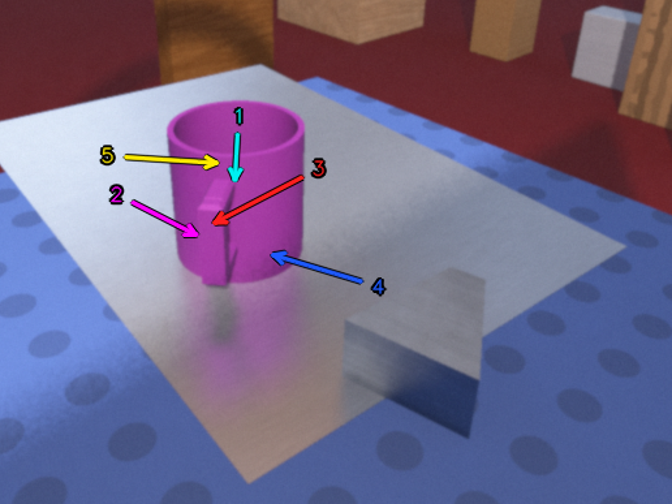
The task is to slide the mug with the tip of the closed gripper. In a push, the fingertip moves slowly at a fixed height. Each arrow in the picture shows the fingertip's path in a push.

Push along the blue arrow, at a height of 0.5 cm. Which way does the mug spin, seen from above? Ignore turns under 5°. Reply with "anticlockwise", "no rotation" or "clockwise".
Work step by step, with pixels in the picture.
The push goes from [360, 281] to [273, 255].
In the picture, it goes mostly left.
The center of mass is at [236, 202]. Projected to the push's height, it's at [238, 244].
The push's line passes through the center of mass.
Pushing left, through the center of mass, slides it with almost no turn.
Answer: no rotation
